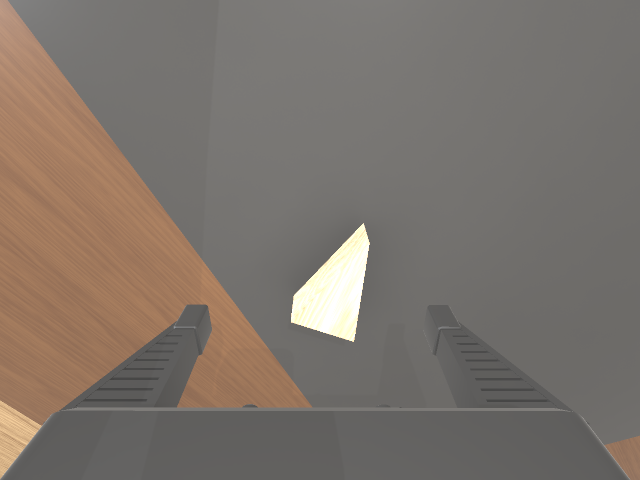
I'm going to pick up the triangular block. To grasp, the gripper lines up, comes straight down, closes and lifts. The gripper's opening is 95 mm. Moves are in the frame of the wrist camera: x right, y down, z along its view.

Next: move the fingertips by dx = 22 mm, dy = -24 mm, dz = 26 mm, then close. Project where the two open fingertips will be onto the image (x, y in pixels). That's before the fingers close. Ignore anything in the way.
(269, 260) and (452, 261)

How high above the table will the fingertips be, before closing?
16 mm

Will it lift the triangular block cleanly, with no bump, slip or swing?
Yes

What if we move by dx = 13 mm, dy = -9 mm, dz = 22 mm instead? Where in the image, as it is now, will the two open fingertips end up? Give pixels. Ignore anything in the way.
(249, 289) and (436, 289)

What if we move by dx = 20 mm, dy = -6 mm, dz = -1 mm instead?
(255, 305) and (471, 306)

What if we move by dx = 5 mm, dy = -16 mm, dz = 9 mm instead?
(226, 278) and (428, 279)

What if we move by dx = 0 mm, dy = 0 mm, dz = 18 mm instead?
(222, 309) and (413, 309)

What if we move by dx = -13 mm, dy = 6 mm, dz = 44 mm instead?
(212, 310) and (377, 310)

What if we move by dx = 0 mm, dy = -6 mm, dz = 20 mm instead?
(223, 296) and (412, 296)
